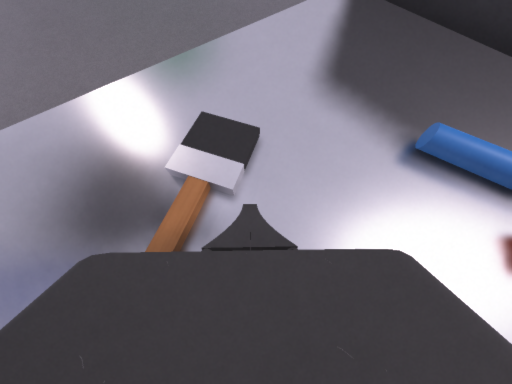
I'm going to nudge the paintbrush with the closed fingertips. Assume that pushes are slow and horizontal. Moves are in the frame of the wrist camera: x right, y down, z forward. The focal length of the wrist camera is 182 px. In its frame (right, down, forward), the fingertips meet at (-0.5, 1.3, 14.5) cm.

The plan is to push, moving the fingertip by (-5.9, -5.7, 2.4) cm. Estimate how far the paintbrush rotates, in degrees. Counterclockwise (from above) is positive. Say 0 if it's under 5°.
23
